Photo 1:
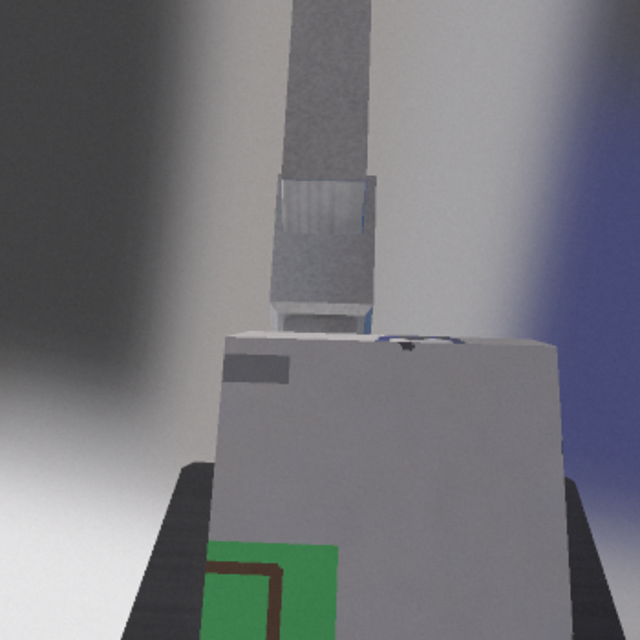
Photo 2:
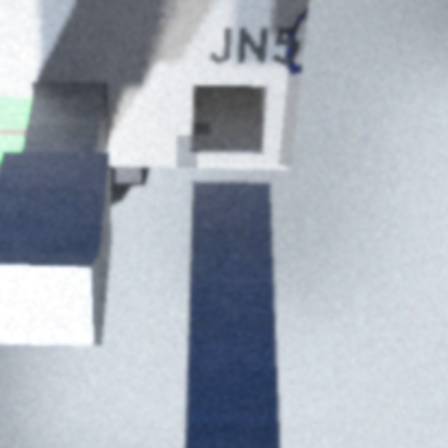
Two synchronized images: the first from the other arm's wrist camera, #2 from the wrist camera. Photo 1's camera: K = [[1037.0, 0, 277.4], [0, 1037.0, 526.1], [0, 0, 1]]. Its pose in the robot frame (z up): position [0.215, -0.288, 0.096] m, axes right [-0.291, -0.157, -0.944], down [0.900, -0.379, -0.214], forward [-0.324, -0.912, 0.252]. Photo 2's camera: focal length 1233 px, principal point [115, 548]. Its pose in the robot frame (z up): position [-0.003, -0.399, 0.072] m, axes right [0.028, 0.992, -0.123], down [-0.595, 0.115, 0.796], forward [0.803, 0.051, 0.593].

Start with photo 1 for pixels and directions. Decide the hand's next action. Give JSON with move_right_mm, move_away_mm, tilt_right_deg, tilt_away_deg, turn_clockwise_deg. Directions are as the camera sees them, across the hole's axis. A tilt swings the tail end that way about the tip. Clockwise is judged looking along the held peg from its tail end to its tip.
{"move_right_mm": 0.0, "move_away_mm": 0.0, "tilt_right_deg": 0, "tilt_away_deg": 0, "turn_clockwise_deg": 0}
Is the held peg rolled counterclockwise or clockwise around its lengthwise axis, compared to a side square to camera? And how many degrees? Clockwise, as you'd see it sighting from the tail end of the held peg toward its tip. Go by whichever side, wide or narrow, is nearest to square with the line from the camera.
1° clockwise
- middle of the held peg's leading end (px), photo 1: [323, 208]
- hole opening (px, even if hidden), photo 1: [315, 370]
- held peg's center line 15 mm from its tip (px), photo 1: [328, 105]
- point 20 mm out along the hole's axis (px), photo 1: [323, 215]
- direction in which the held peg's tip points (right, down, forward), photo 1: [-0.05, 0.93, -0.38]
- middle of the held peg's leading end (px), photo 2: [229, 213]
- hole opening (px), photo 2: [229, 119]
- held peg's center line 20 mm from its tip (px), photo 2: [229, 319]
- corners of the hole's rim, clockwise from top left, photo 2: [194, 85], [268, 86], [262, 152], [191, 150]
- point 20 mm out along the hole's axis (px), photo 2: [229, 208]
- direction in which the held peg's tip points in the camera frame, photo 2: [0.06, -0.77, 0.64]
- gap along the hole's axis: 21.1 mm
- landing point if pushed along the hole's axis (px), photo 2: [229, 119]
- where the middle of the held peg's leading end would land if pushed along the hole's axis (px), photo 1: [315, 370]
